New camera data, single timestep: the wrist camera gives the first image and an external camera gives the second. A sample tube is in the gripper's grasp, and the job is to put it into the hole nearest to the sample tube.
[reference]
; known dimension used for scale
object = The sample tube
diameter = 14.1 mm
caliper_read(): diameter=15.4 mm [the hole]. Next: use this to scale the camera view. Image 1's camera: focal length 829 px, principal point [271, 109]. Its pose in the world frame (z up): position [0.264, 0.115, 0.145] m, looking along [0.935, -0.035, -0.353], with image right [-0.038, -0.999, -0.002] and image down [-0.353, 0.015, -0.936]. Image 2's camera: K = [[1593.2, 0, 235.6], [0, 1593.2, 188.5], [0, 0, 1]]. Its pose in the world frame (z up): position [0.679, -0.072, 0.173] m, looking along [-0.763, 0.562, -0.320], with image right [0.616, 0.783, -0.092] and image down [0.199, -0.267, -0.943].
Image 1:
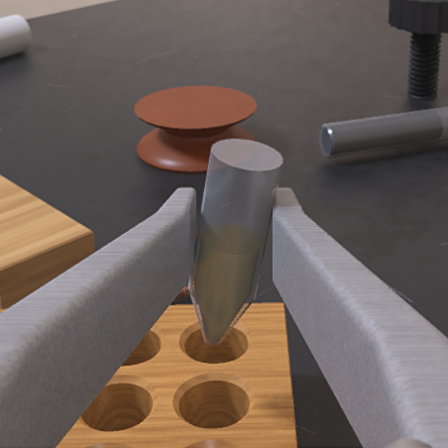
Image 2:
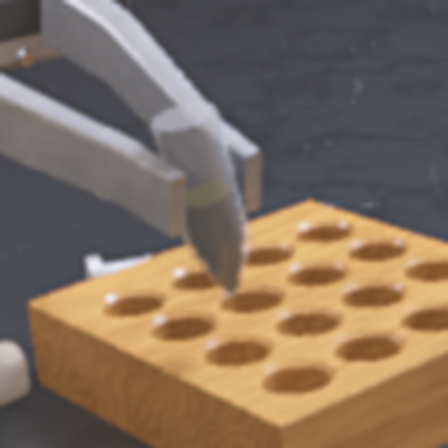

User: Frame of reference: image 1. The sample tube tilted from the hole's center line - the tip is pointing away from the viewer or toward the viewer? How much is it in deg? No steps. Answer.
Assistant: Away, 1 degree
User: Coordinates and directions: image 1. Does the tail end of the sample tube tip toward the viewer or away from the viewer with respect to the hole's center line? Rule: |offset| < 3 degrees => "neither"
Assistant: neither
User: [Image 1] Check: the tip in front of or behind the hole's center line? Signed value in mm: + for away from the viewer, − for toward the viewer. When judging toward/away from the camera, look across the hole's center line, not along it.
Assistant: 0.9
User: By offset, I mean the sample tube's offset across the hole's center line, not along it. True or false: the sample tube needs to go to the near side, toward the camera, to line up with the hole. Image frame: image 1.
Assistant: True
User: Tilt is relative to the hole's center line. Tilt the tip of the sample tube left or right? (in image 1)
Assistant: Right
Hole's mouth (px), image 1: [214, 399]
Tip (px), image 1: [212, 340]
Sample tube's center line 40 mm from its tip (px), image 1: [244, 171]
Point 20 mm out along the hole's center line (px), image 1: [211, 321]
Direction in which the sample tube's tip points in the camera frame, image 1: [-0.18, 0.92, 0.35]
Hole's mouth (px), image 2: [236, 349]
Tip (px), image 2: [232, 292]
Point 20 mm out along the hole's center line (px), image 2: [228, 268]
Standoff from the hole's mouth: 14.5 mm
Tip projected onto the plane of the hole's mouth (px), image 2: [238, 351]
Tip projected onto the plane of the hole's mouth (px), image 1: [214, 396]
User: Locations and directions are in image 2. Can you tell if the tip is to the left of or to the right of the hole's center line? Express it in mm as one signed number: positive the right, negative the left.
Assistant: 0.5
